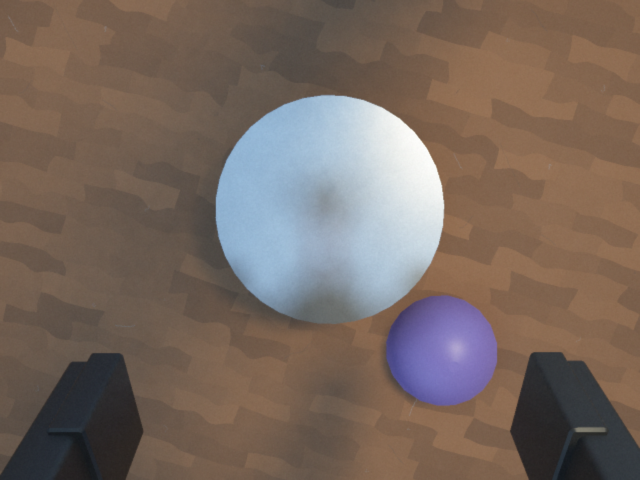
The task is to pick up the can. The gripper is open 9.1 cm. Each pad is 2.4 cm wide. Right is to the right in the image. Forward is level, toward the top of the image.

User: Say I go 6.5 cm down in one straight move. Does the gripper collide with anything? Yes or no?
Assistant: No
